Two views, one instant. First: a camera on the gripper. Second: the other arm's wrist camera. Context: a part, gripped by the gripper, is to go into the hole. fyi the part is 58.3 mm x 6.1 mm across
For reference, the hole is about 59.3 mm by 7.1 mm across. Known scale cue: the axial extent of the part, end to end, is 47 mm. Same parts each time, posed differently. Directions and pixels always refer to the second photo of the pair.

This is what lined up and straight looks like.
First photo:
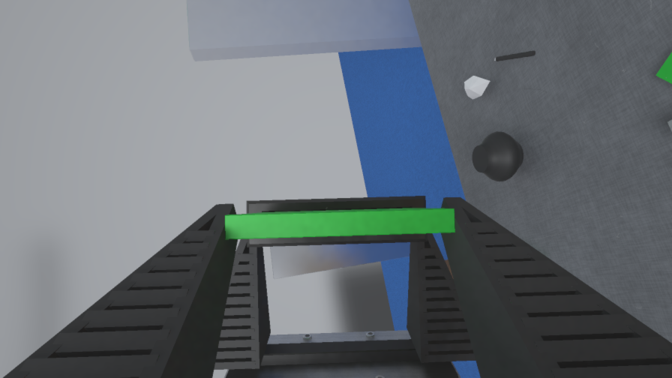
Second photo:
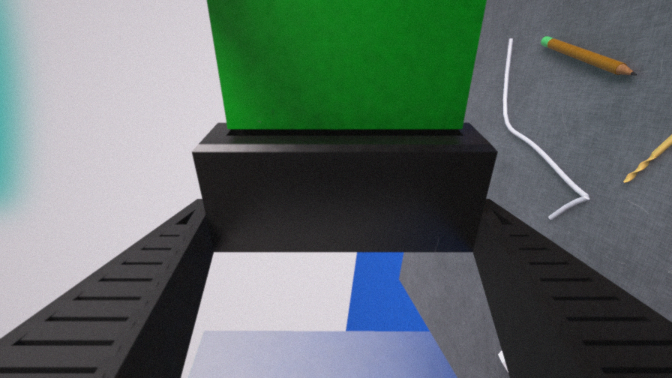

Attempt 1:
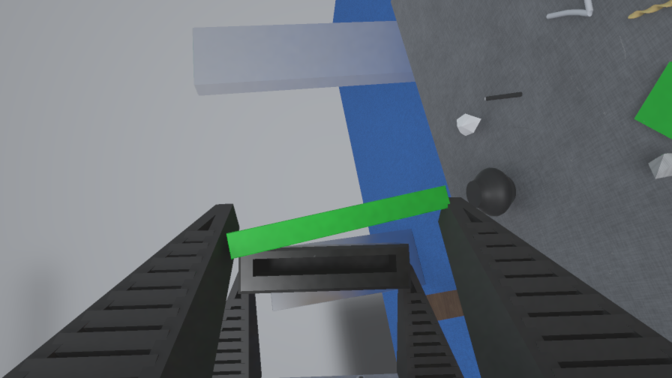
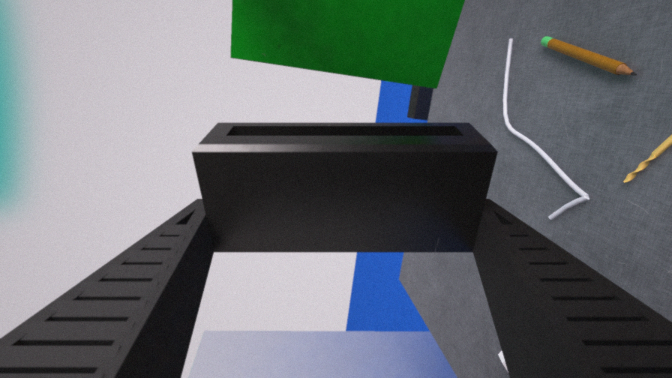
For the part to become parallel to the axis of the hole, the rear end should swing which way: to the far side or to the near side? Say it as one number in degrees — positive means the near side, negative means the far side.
1.0
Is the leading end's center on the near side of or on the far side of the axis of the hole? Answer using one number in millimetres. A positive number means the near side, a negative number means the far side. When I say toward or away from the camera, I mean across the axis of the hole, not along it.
-15.4
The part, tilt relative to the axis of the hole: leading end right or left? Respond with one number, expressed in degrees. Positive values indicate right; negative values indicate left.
-10.3
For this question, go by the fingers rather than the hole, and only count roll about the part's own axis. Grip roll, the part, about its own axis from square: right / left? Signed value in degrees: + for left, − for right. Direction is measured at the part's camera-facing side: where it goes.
-11.5
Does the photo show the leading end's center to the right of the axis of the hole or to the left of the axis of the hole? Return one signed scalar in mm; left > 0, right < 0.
1.5
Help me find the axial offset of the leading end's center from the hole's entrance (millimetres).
11.6 mm

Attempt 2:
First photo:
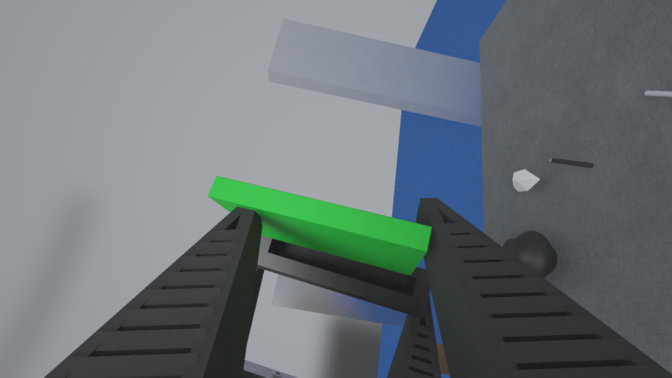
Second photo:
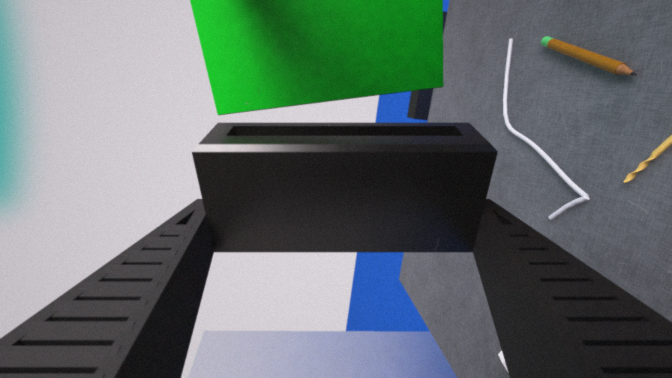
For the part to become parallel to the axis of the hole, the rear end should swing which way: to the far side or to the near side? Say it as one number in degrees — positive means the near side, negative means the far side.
8.6
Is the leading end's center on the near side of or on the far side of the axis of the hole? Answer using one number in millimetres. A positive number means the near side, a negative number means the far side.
-6.1
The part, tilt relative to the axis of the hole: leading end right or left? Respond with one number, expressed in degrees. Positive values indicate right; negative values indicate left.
6.9
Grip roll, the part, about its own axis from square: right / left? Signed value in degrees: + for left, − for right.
17.8
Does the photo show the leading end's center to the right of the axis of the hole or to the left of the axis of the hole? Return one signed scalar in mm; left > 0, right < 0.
4.0
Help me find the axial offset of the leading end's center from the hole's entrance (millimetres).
6.3 mm

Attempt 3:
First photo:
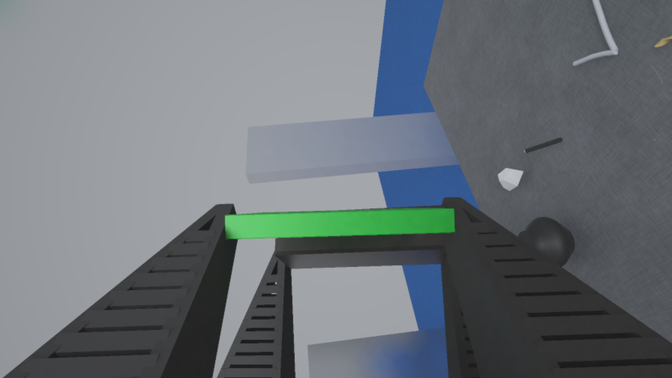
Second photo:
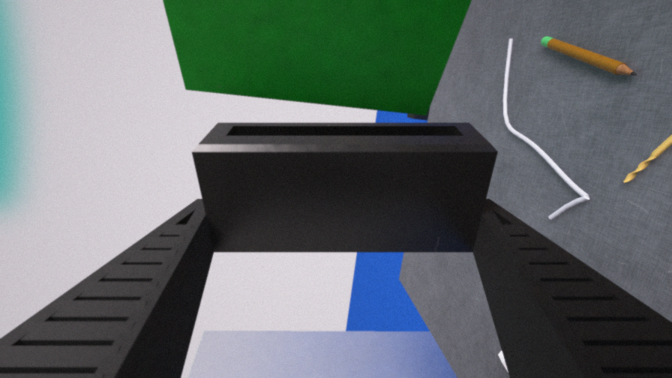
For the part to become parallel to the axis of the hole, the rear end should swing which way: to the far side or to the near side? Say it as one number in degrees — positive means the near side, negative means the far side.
-20.8
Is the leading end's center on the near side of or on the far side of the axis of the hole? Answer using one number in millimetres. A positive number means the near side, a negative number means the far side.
-1.2
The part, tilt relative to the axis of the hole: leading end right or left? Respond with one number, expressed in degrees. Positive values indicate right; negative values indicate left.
-6.0
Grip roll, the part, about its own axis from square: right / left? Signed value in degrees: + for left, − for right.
0.0
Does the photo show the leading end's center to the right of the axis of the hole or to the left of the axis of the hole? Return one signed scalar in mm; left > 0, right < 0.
8.7
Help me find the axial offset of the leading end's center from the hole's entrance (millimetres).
8.7 mm

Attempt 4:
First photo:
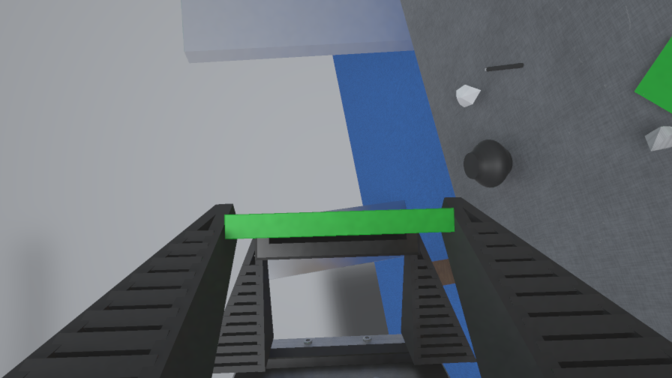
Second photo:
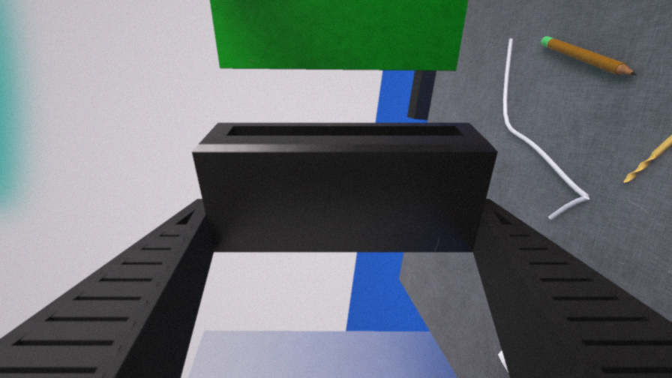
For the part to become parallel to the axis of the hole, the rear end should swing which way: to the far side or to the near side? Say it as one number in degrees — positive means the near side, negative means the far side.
0.7
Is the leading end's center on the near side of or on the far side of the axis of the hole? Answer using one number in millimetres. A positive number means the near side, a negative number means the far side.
-6.6
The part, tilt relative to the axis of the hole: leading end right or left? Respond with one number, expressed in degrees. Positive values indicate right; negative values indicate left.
-0.5
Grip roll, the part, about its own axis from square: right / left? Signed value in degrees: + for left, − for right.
0.0
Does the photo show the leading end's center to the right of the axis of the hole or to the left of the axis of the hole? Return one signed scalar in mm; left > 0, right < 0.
1.8
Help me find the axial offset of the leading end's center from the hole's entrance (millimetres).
14.4 mm
